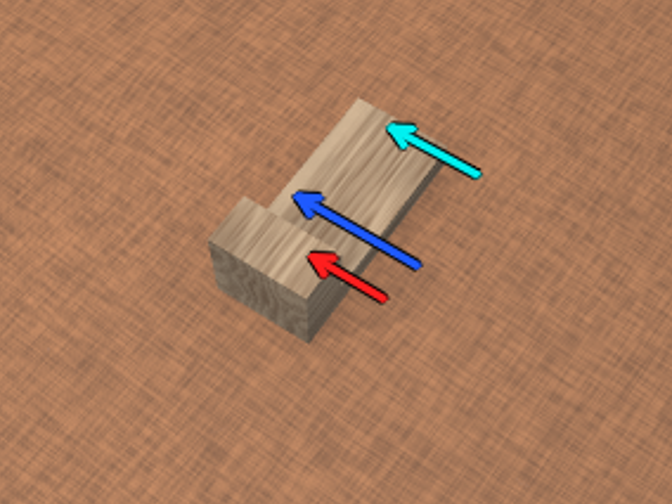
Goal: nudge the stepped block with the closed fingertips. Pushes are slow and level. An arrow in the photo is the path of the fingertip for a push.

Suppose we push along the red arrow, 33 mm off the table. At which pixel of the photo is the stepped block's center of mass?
[316, 230]

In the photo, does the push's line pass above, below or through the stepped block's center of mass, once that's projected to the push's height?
Below it

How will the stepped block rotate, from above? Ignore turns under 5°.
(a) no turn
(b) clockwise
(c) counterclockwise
b
